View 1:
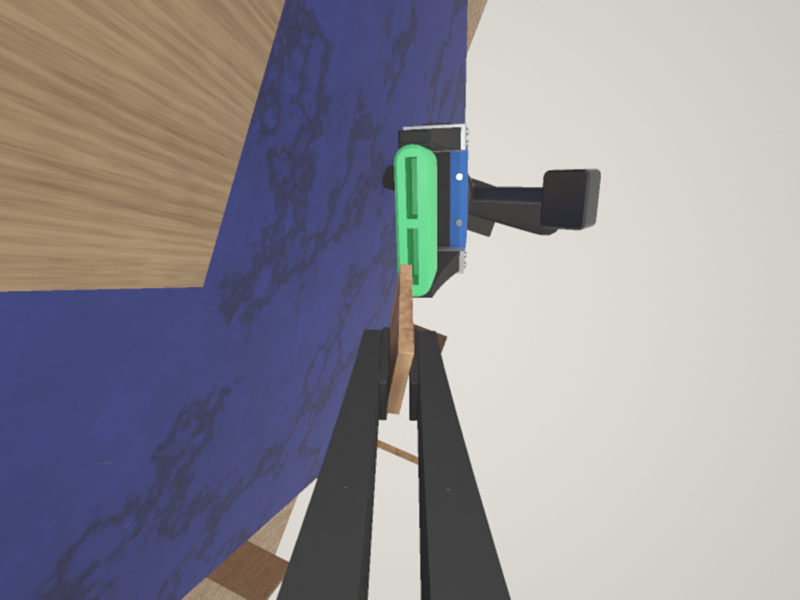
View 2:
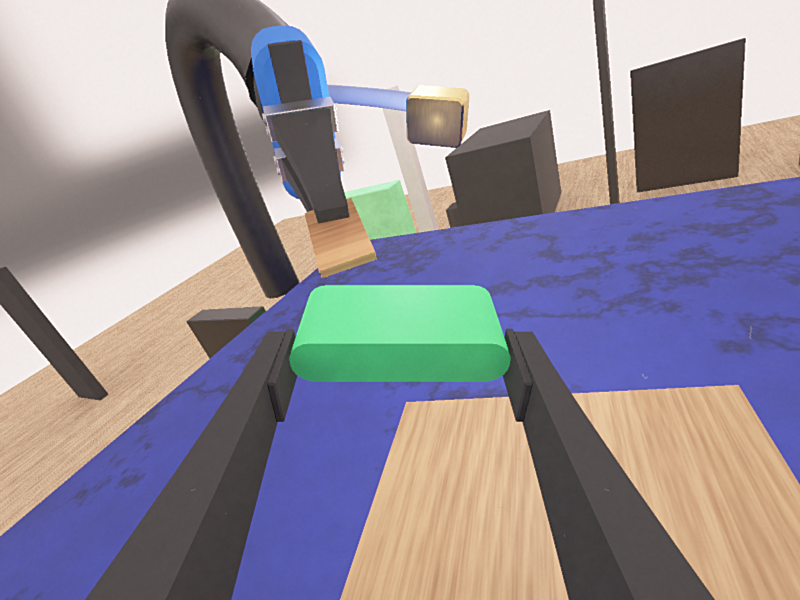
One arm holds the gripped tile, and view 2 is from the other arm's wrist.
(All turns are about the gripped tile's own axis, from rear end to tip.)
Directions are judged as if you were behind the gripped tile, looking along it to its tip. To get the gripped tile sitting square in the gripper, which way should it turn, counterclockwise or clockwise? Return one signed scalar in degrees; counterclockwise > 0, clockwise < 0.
+8
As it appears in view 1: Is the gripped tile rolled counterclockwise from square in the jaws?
No
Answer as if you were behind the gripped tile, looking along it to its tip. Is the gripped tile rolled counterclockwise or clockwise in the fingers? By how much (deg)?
Clockwise, 8°
